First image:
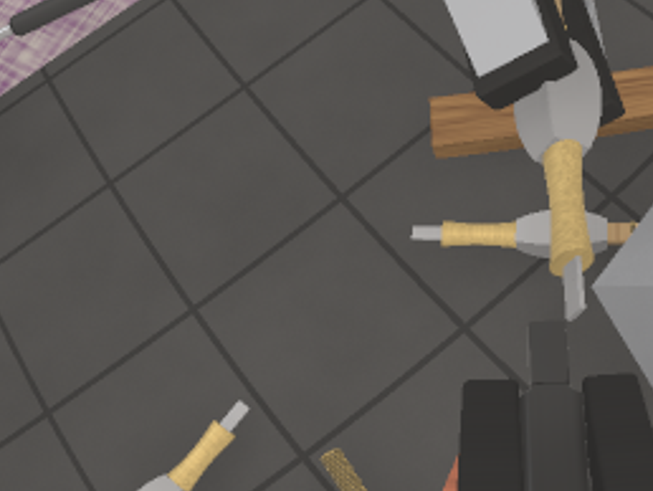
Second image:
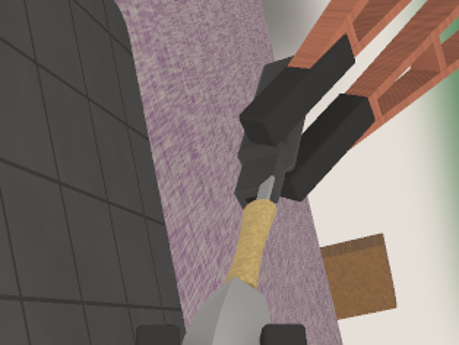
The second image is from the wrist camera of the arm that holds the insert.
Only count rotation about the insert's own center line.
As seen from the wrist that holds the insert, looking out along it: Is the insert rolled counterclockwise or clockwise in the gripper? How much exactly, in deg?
clockwise, 32.5°
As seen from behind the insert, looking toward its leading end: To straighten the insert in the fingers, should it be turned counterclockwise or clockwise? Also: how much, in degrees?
counterclockwise, 32.5°
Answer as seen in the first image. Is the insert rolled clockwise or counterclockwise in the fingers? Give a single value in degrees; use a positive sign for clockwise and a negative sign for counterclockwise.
-32.5
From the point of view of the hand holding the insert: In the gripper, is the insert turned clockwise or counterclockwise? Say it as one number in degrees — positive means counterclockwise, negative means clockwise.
-32.5
